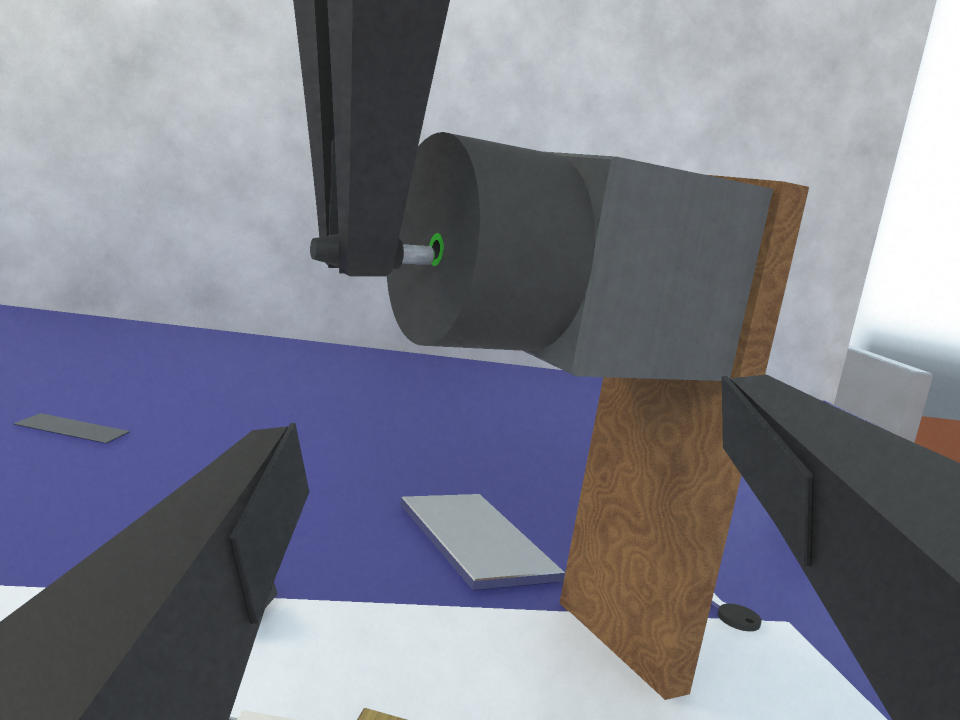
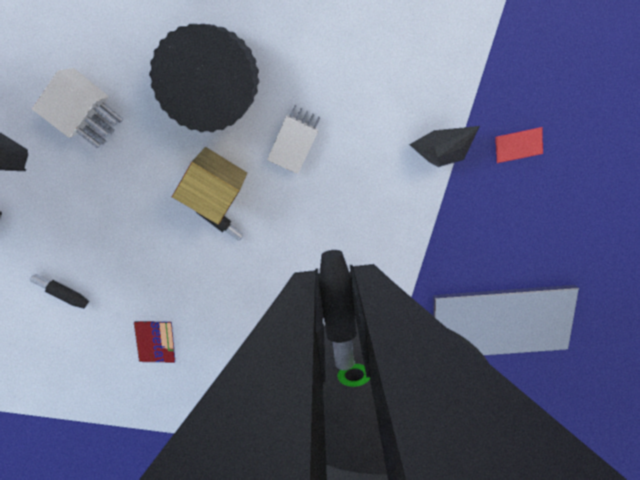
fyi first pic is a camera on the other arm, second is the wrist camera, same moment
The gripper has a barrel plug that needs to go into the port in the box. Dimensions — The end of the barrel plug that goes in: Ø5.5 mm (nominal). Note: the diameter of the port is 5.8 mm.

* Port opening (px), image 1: (435, 249)
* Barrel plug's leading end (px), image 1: (432, 255)
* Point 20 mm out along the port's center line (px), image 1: (372, 242)
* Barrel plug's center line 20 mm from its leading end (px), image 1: (367, 251)
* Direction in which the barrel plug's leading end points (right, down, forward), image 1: [0.87, -0.01, 0.49]
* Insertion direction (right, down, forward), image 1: [0.87, 0.04, 0.50]
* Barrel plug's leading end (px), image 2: (345, 366)
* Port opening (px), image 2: (354, 374)
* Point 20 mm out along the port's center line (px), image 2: (348, 316)
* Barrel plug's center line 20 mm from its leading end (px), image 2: (338, 306)
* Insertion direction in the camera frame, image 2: [0.11, 0.91, 0.40]
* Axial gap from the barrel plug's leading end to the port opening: 2.1 mm
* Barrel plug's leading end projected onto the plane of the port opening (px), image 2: (345, 371)
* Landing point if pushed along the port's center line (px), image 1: (438, 256)

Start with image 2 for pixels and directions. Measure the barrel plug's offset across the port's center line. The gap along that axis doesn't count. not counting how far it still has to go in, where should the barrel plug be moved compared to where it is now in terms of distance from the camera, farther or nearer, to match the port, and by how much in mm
nearer, 1.7 mm

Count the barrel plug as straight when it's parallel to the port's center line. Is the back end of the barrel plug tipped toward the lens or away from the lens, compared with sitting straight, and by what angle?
Away from the lens, 2.7°

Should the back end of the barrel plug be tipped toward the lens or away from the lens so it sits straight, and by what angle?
Toward the lens, 2.7°

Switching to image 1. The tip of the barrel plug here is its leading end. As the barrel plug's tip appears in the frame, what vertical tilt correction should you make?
Tip tilted down

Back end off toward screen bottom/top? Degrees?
Toward screen bottom, 2.7°
